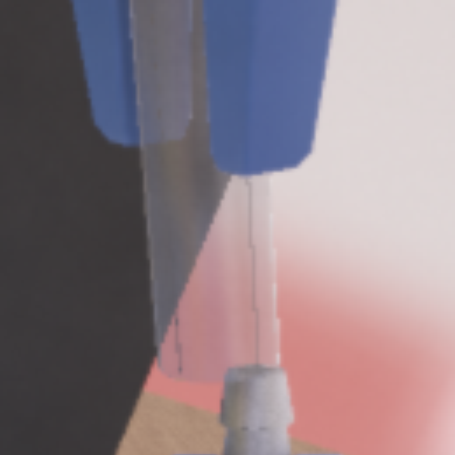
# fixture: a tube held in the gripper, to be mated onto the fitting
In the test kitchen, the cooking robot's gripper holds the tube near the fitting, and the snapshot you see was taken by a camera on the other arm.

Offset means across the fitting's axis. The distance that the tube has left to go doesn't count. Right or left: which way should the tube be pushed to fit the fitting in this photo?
It should be pushed to the right.
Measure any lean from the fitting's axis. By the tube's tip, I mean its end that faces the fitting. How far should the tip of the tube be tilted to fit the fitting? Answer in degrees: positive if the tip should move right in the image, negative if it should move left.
-2°
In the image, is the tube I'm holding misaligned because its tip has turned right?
Yes
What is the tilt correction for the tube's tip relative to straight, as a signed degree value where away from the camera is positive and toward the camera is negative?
-5°
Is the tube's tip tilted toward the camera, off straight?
No.
